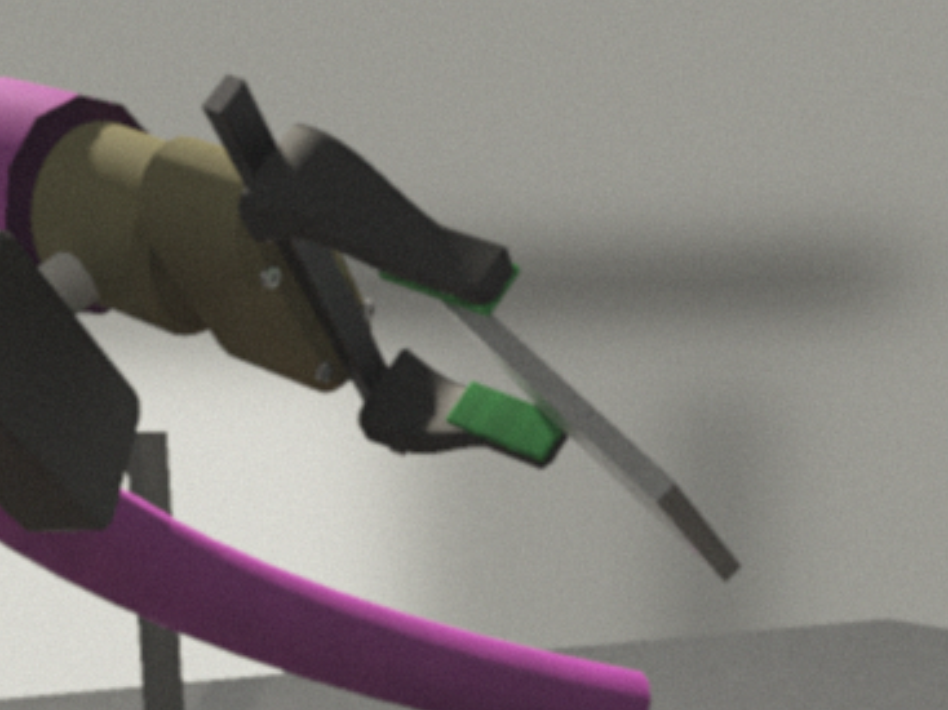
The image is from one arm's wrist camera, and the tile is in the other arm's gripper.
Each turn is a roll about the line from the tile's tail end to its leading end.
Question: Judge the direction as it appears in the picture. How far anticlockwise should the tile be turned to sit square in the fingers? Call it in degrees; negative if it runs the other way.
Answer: -15
